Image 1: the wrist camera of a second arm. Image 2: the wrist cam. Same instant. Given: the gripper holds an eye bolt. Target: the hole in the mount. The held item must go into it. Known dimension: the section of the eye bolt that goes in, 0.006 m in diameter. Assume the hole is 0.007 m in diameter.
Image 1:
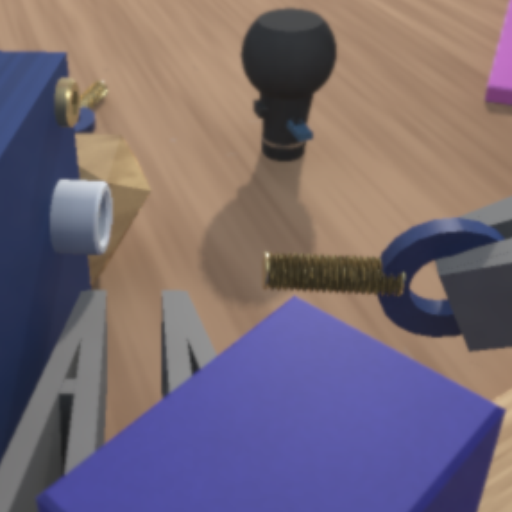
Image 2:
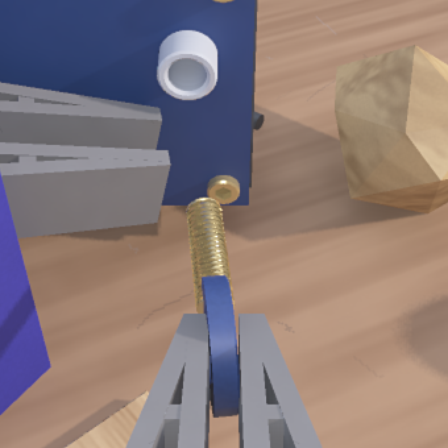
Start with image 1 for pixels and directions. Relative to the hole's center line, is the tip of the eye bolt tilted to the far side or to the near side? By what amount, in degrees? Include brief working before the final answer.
If it were straight, the eye bolt would be seen about 89° from end-on
It's seen about 96° from end-on
Its tail end leans 96 - 89 = 7° to the far side, so its tip points to the near side
Answer: Near side, 7°

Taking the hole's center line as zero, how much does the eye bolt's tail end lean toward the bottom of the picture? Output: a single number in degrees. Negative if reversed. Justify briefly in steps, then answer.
Tip at [263, 270]
20 mm back along its center line: [398, 276]
If it were straight, that would be at [401, 280]
The difference has a component of 2.7 px toward the top of the picture
At about 6.79 px/mm, that's 2.7 / 6.79 = 0.4 mm
Its tail end leans asin(0.4 / 20) = 1° that way, so its tip points toward the bottom of the picture
Answer: -1

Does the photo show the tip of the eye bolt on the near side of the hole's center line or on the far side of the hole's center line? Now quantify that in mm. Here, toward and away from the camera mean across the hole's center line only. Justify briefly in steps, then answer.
Image 1: tip at [263, 270], hole at [104, 218]
Image 2: tip at [203, 209], hole at [187, 77]
Let g be the gap along the axis, d the offset away from image 1's camera, and s the offset downward in image 1
s ≈ 6.2 mm
In image 1 it looks 24.4 mm out along the axis: 0.98 g + 0.21 d - 0.01 s = 24.4
In image 2 it looks 3.9 mm across the axis (right is positive): 0.85 d - 0.53 s = 3.9
Solving: g = 23.1 mm, d = 8.5 mm
Answer: Far side, 8.5 mm
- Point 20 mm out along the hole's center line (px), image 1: [242, 226]
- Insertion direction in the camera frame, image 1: [-0.98, -0.05, 0.18]
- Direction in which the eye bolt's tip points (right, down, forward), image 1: [-1.00, -0.04, 0.06]
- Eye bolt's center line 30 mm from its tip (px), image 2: [222, 364]
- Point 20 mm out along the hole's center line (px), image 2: [183, 150]
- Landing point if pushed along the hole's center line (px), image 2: [205, 121]
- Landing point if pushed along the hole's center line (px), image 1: [113, 260]

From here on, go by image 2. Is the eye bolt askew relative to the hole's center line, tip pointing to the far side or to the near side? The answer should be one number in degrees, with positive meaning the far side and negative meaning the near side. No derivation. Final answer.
-3

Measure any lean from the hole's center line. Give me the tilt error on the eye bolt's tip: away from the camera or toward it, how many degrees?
Toward the camera, 3°
